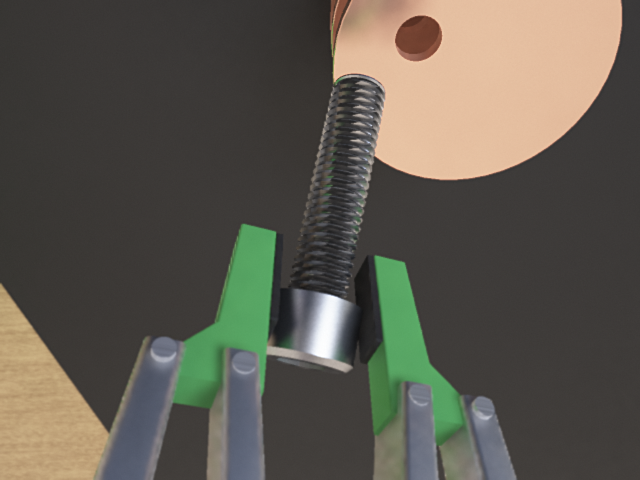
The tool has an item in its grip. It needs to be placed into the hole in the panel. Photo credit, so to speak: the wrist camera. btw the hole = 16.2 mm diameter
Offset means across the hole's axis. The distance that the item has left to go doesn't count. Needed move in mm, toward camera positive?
-8.1 mm
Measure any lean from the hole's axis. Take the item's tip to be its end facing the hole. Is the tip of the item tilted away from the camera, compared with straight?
No
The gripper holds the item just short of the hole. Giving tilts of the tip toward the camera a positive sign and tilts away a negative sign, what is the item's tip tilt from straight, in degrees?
+24°
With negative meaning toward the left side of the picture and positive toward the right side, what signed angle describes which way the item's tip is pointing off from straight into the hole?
+20°
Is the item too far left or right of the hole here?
left
